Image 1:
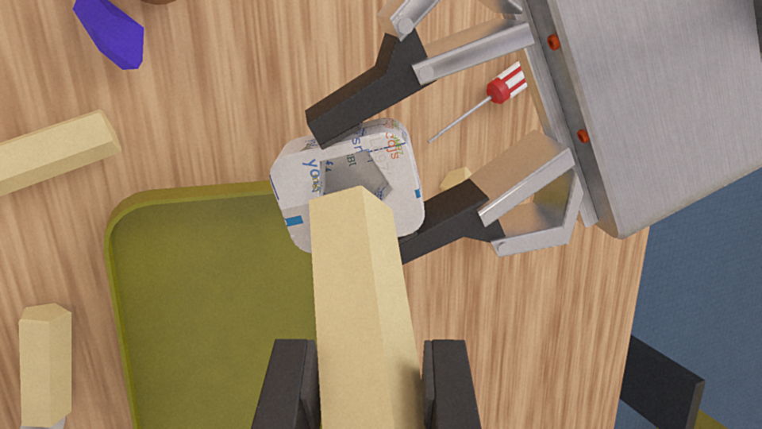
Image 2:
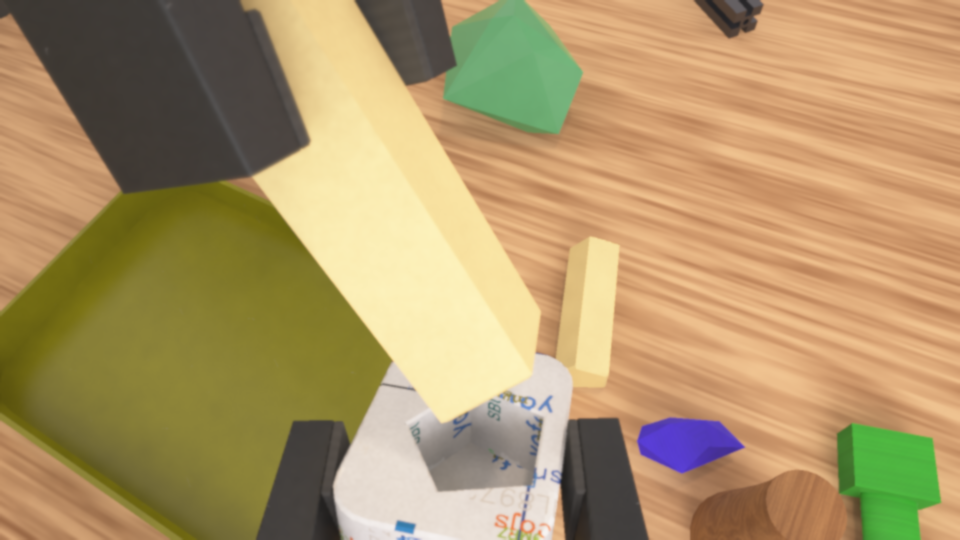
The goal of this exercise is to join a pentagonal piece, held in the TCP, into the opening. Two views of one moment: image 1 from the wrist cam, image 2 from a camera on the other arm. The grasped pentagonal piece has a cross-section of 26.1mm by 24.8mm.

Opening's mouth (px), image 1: (352, 187)
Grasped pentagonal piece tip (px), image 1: (347, 209)
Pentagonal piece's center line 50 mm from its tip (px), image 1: (365, 372)
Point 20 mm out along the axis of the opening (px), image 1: (346, 212)
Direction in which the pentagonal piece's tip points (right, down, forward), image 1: [-0.13, -0.82, 0.55]
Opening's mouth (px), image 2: (478, 436)
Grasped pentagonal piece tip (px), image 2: (481, 364)
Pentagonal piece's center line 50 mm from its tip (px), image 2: (305, 108)
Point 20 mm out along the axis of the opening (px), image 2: (481, 355)
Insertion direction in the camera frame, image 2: [-0.03, 0.83, 0.56]
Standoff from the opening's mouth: 1.8 cm
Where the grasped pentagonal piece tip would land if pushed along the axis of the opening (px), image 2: (479, 436)
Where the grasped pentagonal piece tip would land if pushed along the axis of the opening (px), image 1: (351, 187)

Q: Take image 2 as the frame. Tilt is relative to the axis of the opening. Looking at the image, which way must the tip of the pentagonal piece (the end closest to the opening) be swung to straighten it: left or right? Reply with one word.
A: left

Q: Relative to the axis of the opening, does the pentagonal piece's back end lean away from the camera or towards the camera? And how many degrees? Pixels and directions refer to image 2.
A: Away, 5 degrees

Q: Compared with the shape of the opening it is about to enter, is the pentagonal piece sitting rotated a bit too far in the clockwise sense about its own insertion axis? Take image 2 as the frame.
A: No

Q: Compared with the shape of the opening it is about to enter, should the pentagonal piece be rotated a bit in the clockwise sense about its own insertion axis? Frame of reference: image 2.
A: Yes
